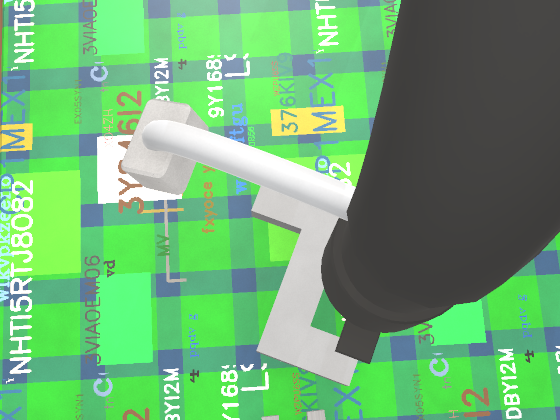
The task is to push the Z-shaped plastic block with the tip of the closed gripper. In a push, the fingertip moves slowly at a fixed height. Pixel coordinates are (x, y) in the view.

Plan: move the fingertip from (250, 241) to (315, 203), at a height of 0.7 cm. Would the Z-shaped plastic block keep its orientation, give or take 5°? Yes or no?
No
